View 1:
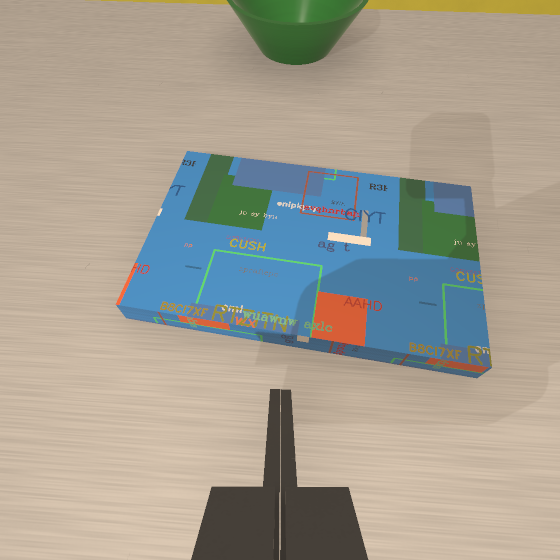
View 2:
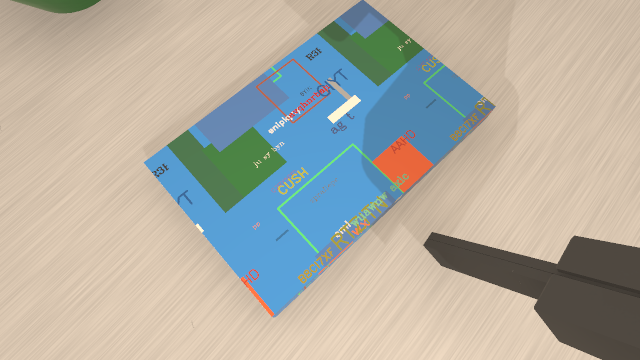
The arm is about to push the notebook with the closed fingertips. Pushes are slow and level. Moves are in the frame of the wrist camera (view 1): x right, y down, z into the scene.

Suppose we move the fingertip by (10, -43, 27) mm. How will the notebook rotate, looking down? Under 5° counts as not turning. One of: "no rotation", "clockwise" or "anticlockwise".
no rotation
